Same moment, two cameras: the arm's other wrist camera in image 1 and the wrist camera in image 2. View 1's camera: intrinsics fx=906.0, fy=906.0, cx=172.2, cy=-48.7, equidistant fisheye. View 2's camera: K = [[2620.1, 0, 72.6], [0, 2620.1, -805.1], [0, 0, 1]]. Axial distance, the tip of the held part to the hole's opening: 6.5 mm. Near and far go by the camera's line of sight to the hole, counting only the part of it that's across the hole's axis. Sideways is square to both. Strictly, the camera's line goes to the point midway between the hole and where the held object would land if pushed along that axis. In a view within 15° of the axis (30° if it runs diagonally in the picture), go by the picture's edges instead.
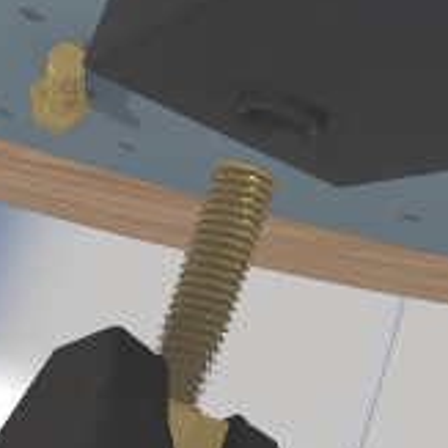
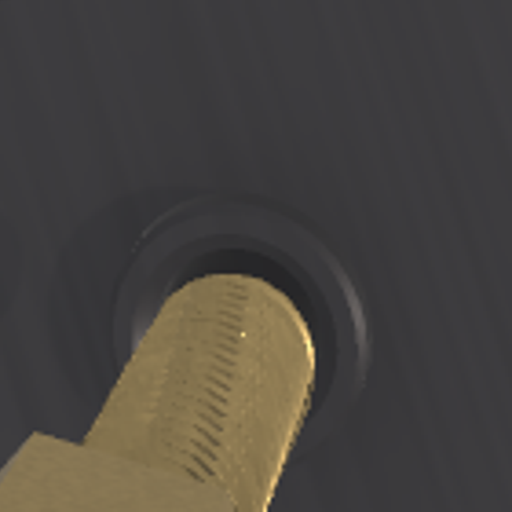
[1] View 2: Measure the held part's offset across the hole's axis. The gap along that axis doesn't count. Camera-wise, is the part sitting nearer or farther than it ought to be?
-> nearer
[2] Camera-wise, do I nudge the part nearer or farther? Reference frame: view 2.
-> farther
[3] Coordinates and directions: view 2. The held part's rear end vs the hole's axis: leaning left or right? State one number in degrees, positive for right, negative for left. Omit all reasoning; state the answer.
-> 0
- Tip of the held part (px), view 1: (246, 171)
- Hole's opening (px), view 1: (276, 126)
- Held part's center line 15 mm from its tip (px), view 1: (207, 289)
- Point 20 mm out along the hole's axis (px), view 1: (226, 281)
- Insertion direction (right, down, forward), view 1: [0.32, -0.84, 0.45]
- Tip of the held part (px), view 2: (233, 357)
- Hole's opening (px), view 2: (234, 341)
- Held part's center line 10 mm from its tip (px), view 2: (194, 437)
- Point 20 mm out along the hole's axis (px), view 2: (154, 502)
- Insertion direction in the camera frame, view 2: [0.23, 0.09, 0.97]
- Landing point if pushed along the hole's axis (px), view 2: (255, 312)
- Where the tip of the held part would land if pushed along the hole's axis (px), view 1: (262, 122)
